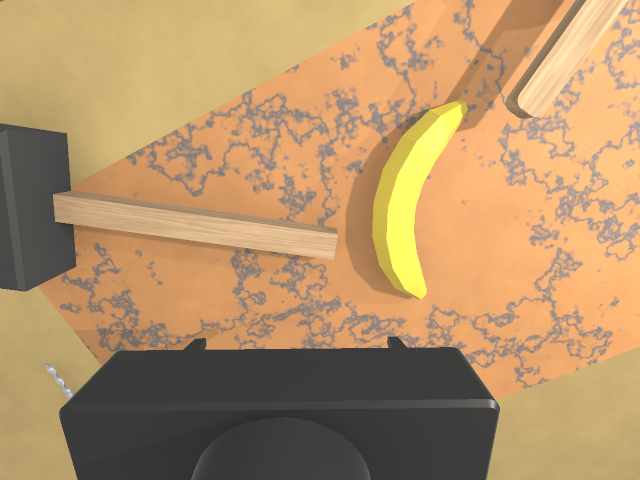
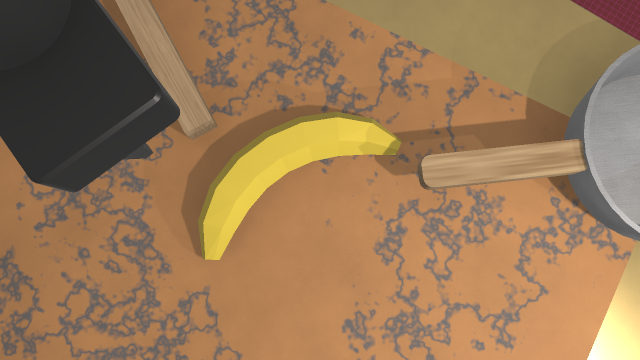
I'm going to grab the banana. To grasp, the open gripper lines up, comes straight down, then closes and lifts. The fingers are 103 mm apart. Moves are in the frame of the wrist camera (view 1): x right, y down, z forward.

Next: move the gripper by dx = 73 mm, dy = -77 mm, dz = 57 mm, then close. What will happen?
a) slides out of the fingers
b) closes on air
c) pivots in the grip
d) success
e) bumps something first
b

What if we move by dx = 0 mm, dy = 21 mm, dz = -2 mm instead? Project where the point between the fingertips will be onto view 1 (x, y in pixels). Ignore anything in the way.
[296, 380]

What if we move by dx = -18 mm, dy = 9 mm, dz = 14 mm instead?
[269, 348]
